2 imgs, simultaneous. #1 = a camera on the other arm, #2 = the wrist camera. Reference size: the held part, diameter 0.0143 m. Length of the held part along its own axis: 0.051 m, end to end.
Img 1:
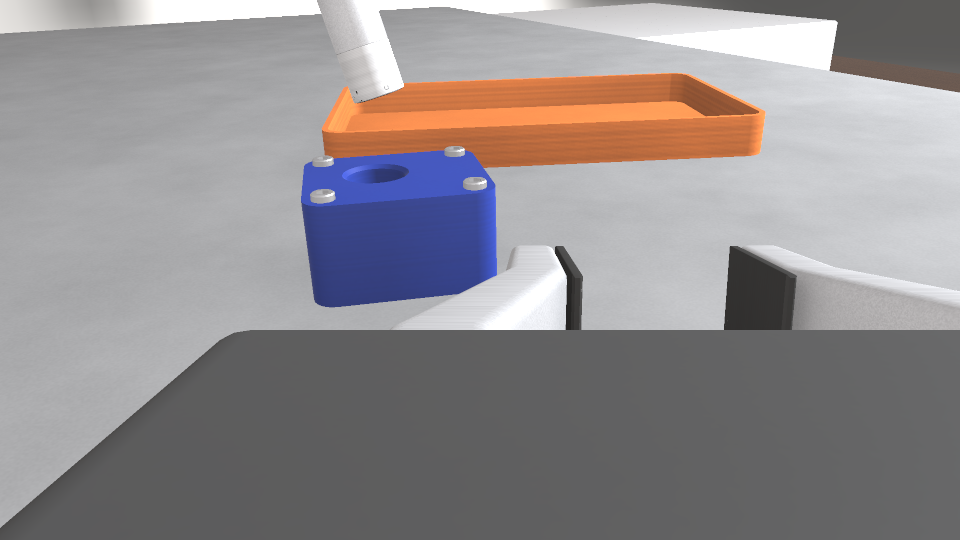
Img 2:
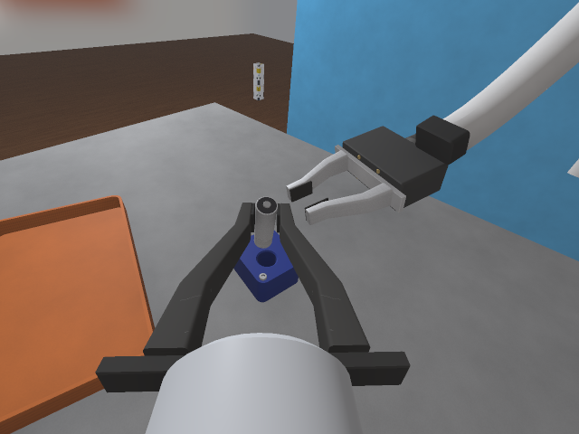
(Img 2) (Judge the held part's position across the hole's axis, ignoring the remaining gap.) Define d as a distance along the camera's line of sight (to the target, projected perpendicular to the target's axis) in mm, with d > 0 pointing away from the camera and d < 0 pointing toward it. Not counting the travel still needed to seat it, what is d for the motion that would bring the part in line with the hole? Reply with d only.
-1
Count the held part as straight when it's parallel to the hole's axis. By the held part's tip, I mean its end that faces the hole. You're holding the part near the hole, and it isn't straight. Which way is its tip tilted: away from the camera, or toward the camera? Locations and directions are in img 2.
away
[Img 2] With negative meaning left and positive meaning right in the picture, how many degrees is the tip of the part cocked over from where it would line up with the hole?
-2°
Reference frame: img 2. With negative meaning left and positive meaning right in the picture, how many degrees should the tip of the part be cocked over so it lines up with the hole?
2°
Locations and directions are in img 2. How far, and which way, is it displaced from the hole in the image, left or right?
4 mm left
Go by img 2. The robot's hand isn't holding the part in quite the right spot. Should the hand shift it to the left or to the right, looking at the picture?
It should shift it to the right.
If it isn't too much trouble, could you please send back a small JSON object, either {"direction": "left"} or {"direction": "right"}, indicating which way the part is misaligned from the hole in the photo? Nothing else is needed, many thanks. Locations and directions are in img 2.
{"direction": "left"}
